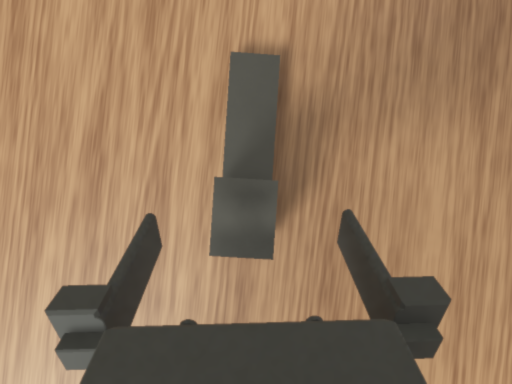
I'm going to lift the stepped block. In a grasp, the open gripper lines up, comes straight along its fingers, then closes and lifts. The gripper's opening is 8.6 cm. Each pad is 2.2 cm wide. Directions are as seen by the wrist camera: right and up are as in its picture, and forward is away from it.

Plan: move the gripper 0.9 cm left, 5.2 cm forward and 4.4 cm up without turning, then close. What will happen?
It slips out as the fingers close.
